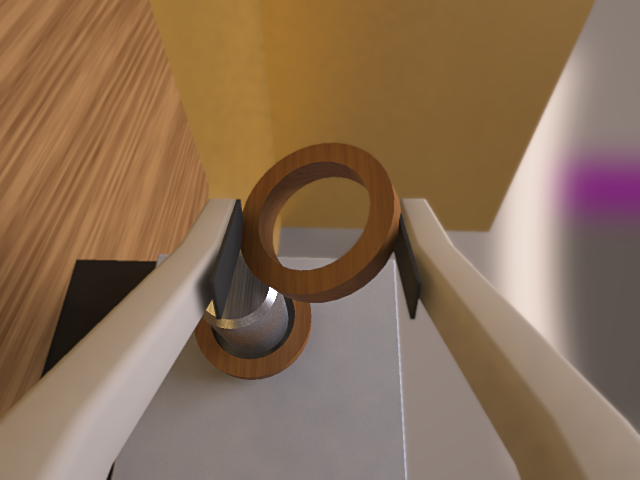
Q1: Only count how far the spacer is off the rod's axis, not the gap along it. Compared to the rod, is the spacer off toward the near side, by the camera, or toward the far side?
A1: Toward the far side, 5 mm.

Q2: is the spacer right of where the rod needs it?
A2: yes

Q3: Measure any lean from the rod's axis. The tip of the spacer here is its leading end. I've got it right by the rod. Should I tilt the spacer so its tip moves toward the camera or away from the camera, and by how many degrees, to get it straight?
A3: Tip away from the camera, 6.2°

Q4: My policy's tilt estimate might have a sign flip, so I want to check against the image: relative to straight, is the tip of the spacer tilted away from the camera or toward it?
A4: The tip is tilted toward the camera.

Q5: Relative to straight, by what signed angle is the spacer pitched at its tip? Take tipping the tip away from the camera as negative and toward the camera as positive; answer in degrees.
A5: +6.2°

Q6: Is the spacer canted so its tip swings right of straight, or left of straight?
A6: Right

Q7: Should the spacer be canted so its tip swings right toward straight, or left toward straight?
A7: Left
